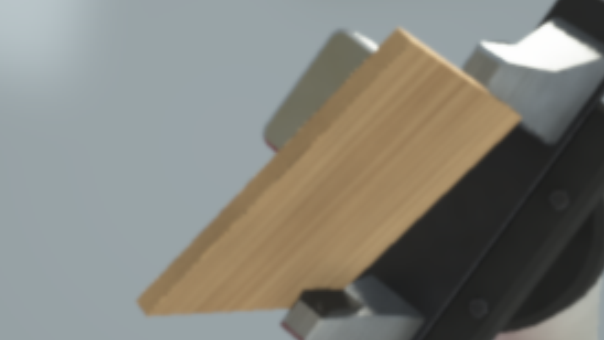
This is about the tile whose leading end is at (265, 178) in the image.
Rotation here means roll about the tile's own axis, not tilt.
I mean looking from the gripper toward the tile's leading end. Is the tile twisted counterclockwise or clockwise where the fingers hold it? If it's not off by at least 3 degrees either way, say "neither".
Counterclockwise
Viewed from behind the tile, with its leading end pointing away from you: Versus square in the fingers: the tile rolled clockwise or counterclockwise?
Counterclockwise
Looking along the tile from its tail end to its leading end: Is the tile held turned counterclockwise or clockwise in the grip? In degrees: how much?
11 degrees counterclockwise
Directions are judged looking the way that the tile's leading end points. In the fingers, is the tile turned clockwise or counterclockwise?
Counterclockwise
